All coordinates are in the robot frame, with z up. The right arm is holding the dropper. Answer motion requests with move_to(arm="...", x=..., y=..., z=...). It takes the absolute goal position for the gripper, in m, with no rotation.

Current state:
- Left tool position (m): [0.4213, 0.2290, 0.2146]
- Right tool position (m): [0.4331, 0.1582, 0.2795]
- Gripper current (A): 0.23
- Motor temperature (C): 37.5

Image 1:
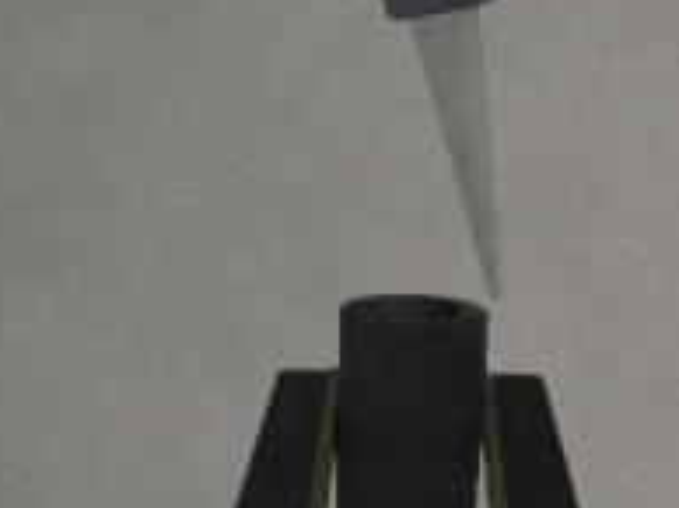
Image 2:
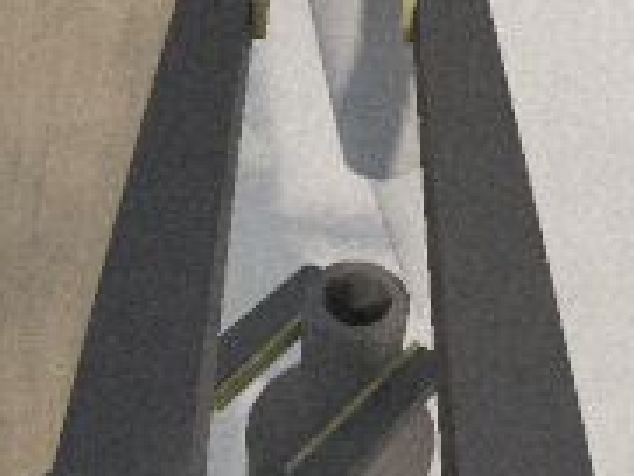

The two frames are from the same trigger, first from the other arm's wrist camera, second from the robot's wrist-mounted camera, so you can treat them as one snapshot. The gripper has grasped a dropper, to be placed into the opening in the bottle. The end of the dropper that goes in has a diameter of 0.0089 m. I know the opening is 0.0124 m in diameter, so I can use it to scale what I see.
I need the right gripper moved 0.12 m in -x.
move_to(arm="right", x=0.3131, y=0.1582, z=0.2795)
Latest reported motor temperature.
37.5 C
